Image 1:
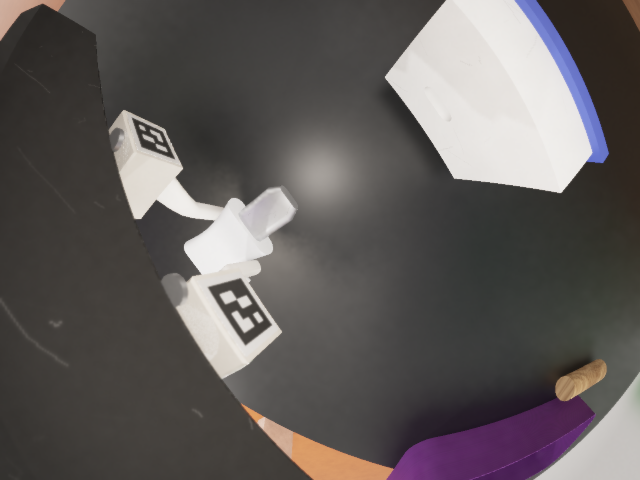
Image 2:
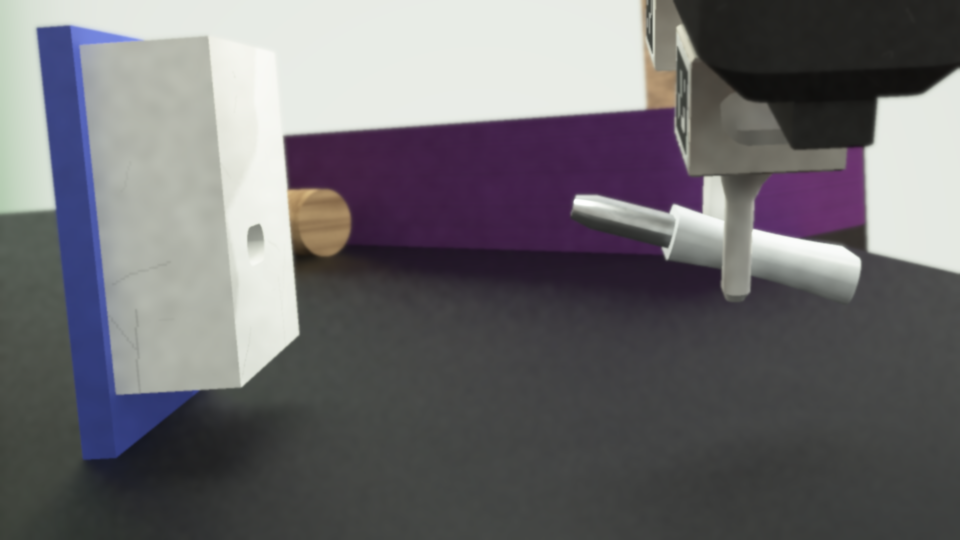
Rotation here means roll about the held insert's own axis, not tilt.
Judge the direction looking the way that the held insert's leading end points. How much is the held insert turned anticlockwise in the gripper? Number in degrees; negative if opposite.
-17
